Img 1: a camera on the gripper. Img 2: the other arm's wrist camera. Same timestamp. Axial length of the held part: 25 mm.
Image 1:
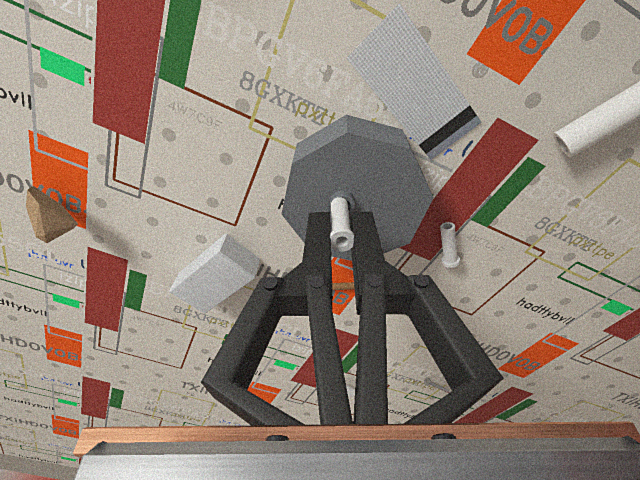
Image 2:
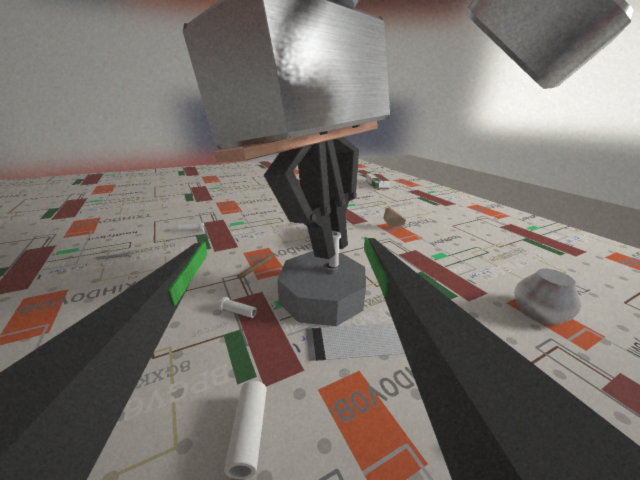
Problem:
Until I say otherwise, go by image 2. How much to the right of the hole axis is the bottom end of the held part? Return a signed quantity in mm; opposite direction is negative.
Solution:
2.3
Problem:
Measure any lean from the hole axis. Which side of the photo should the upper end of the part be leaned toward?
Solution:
The right.
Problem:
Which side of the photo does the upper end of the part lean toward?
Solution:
The left.
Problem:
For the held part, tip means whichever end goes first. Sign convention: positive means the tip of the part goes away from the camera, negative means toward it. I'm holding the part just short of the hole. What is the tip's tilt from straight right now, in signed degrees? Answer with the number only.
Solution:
2
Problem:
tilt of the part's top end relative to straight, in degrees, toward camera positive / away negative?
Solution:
+2°
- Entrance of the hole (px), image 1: (342, 206)
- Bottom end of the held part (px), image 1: (339, 204)
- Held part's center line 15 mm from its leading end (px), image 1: (340, 225)
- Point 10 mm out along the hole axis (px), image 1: (342, 219)
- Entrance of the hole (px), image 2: (330, 265)
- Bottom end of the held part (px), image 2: (333, 264)
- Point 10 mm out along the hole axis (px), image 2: (331, 254)
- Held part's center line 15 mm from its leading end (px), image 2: (333, 246)
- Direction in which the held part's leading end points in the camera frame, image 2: [0.01, 0.88, 0.47]
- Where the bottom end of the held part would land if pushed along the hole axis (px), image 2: (333, 265)
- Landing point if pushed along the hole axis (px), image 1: (339, 203)
